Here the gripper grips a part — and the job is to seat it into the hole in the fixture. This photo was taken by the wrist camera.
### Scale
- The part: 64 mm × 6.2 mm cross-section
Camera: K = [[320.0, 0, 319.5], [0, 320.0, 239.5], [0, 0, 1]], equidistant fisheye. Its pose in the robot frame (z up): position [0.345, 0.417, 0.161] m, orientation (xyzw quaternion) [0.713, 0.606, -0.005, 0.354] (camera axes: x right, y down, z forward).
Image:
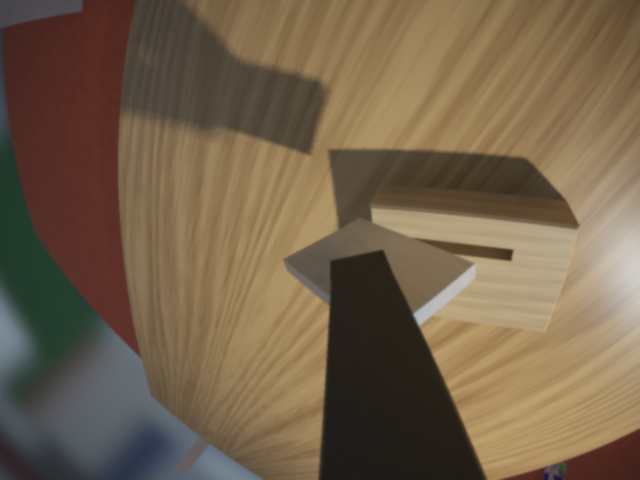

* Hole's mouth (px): (447, 247)
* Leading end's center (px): (410, 243)
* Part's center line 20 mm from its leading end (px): (373, 266)
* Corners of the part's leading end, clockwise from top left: (360, 217), (475, 263), (475, 277), (363, 229)
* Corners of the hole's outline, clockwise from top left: (383, 234), (513, 249), (511, 261), (383, 245)
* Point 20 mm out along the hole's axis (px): (441, 272)
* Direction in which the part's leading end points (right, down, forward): [0.82, -0.44, 0.36]
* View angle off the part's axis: 55°
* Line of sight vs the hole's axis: 32°
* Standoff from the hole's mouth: 23.5 mm
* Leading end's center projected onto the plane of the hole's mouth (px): (420, 217)
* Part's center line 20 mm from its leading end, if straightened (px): (398, 271)
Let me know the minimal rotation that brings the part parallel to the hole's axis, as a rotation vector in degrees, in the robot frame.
[-32, 0, 0]
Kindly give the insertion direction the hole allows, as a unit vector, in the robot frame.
[0.00, 0.00, -1.00]
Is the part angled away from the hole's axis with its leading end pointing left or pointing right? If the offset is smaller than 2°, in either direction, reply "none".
Right
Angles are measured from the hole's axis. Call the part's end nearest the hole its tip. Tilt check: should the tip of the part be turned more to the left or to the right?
left
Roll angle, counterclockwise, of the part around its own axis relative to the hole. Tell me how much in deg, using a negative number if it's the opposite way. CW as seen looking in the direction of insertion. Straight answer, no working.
6
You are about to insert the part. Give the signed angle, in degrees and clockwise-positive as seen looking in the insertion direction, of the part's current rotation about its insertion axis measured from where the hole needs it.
-6°
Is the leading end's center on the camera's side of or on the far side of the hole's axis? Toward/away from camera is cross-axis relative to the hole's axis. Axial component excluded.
Camera's side
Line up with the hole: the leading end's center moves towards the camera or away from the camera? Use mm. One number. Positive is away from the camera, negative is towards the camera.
11.5
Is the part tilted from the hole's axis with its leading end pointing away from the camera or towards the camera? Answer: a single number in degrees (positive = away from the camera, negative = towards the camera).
-13
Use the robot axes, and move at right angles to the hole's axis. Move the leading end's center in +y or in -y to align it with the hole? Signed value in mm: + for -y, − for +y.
-11.1
